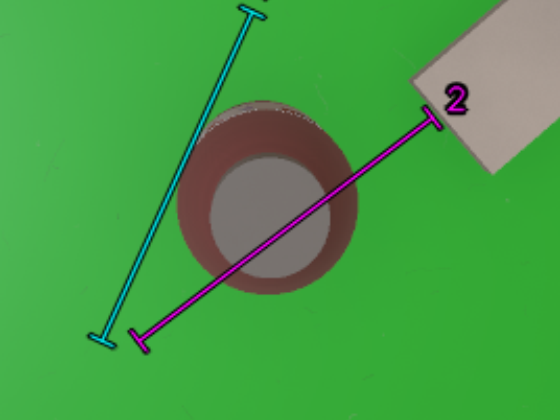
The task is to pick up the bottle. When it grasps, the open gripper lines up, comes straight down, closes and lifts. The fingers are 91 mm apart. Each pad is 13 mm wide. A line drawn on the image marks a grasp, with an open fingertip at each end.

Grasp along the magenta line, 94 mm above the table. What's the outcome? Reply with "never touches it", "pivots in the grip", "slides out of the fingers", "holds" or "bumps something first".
holds
